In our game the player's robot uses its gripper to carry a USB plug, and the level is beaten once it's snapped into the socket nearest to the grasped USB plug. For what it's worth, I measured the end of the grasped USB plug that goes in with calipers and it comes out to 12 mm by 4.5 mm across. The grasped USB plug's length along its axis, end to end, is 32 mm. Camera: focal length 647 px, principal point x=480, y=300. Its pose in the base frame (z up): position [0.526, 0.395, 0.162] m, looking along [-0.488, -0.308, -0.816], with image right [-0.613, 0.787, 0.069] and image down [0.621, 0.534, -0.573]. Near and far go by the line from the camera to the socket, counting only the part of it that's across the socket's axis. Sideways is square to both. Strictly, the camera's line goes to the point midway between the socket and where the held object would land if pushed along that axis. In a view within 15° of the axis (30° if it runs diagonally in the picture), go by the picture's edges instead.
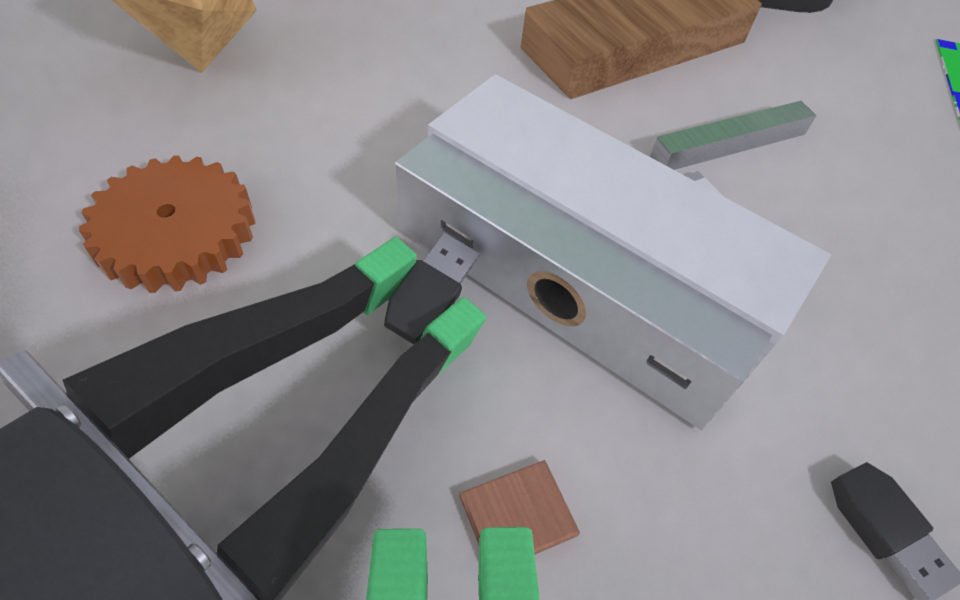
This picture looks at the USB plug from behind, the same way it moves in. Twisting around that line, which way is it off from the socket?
Clockwise.
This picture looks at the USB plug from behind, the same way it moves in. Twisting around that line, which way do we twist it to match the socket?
Counterclockwise.
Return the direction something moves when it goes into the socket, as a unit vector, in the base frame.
[-1.00, 0.00, 0.00]
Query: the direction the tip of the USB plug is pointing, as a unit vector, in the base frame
[-0.98, -0.14, 0.14]
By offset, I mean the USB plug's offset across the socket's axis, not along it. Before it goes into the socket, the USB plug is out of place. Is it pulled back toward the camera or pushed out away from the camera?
Pulled back
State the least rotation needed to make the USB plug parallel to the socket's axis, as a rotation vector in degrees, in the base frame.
[0, -8, -8]
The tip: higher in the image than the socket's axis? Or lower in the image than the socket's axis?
Lower
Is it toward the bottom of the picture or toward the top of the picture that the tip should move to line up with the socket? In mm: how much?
Up, 3.2 mm
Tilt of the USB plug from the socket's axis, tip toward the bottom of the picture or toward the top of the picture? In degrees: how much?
Up, 10.8°
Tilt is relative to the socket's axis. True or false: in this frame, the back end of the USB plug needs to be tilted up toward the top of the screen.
True
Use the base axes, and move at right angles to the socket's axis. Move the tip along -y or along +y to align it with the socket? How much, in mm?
-y, 3.5 mm
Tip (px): x=461, y=245
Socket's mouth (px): x=456, y=235
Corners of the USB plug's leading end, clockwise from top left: x=444, y=231, x=479, y=252, x=477, y=259, x=442, y=239
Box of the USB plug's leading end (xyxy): [442, 231, 479, 259]
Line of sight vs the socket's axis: 58.3°
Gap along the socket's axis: 2.2 mm
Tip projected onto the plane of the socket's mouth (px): x=465, y=241
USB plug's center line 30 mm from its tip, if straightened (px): x=391, y=310
